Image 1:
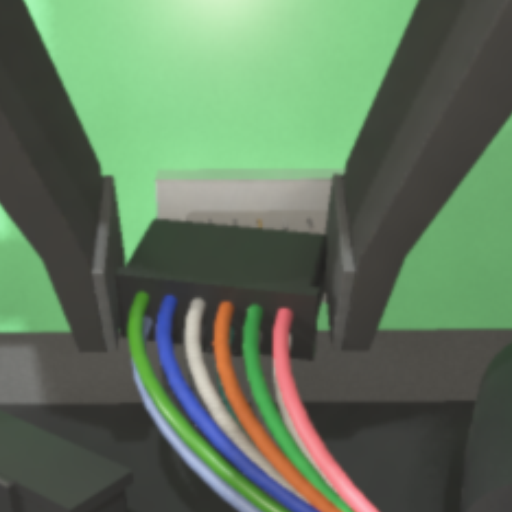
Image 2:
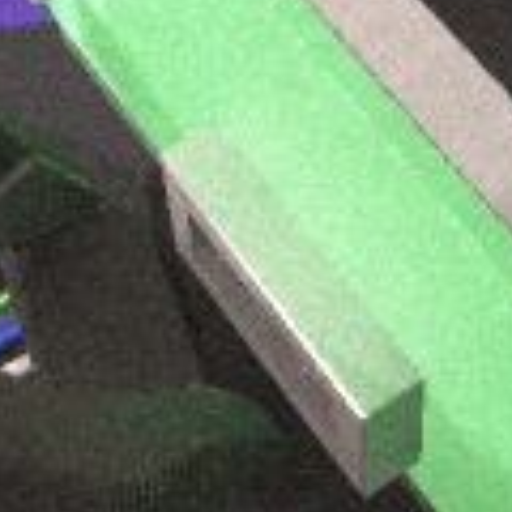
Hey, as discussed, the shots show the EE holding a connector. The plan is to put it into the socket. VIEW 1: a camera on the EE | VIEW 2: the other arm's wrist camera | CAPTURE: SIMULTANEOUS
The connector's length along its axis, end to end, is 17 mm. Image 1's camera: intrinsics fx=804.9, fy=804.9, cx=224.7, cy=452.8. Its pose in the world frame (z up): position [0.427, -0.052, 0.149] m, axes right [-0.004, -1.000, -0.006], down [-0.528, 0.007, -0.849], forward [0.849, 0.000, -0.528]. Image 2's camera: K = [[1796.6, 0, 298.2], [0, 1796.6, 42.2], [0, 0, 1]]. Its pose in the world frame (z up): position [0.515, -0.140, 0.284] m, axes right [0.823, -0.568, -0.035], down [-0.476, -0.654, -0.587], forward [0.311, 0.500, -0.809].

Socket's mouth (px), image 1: [273, 244]
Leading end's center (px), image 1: [239, 255]
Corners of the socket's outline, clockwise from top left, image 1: [186, 211], [362, 209], [357, 276], [188, 277]
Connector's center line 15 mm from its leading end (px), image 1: [216, 310]
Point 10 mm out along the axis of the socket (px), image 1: [277, 264]
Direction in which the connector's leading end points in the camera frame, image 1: [0.23, -0.70, 0.67]
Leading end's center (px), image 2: [188, 313]
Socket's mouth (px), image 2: [260, 326]
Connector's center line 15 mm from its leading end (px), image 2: [65, 372]
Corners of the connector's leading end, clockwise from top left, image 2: [132, 189], [163, 227], [246, 442], [217, 412]
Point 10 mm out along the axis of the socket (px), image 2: [182, 375]
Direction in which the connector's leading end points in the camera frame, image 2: [0.90, -0.43, -0.02]
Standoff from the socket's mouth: 6 mm
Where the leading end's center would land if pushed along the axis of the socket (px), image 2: [231, 287]
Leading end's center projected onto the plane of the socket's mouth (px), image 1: [238, 244]
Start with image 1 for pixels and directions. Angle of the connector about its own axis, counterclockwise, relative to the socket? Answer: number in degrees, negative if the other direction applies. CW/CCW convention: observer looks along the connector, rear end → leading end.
0
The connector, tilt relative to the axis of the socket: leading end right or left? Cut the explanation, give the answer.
Right
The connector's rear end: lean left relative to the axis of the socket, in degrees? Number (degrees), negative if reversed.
+15
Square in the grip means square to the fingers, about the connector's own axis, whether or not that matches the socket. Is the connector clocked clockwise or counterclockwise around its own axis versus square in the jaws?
Counterclockwise
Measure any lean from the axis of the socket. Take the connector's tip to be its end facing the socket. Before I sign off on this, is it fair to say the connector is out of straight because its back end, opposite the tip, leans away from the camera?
Yes
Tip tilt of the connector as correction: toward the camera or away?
As correction, the tip should be tilted 12° away from the camera.
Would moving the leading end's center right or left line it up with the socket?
Right
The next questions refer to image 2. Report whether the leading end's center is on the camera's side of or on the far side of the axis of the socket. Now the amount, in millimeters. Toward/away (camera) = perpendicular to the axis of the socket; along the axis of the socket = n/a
Far side, 2 mm
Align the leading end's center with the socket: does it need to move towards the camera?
Yes
